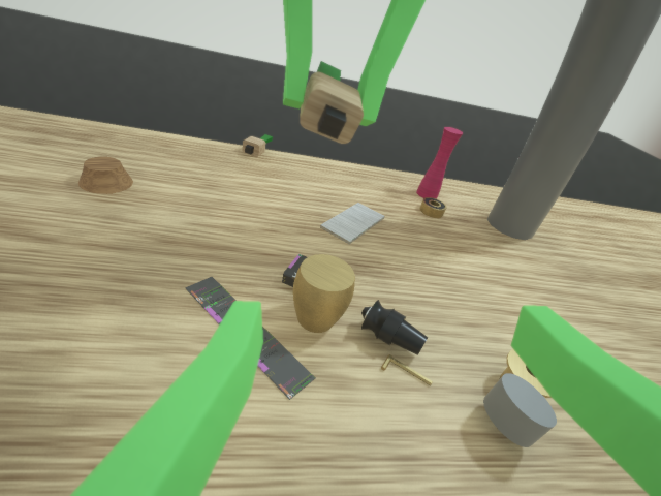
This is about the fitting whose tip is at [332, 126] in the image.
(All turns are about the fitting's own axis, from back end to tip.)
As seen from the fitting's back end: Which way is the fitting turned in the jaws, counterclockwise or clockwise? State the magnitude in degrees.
counterclockwise, 8.4°
